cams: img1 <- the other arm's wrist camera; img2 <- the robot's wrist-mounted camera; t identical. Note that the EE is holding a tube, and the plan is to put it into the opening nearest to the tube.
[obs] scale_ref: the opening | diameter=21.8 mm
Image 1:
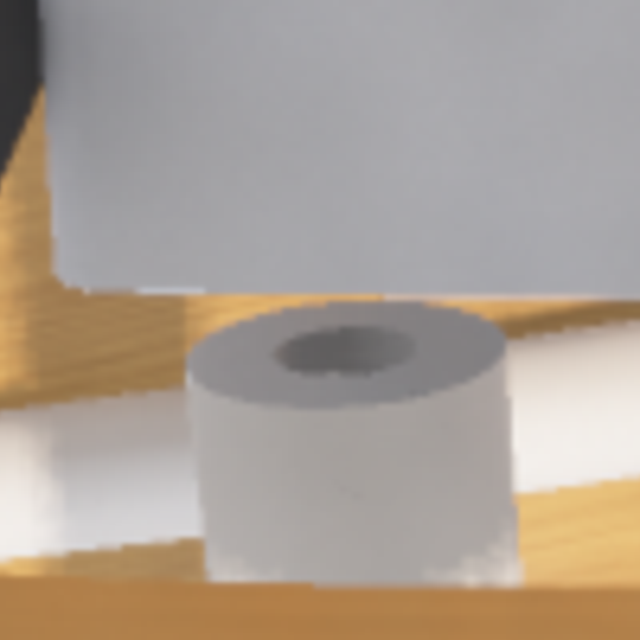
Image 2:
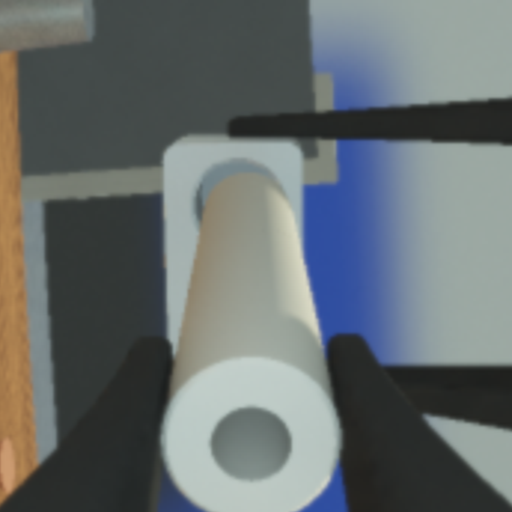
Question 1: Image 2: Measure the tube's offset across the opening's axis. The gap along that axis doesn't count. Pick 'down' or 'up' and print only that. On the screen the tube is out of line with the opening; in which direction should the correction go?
up
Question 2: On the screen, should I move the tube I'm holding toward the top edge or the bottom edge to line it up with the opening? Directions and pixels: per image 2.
top
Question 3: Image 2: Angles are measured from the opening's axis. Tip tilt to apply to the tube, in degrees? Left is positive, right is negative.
-2°
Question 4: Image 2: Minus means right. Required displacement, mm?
3 mm
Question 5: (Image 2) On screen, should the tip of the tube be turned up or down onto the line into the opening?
down
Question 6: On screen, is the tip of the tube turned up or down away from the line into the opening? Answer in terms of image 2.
up
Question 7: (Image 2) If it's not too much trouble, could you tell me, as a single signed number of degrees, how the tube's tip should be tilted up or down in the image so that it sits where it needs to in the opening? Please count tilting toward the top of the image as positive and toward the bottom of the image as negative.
-3°
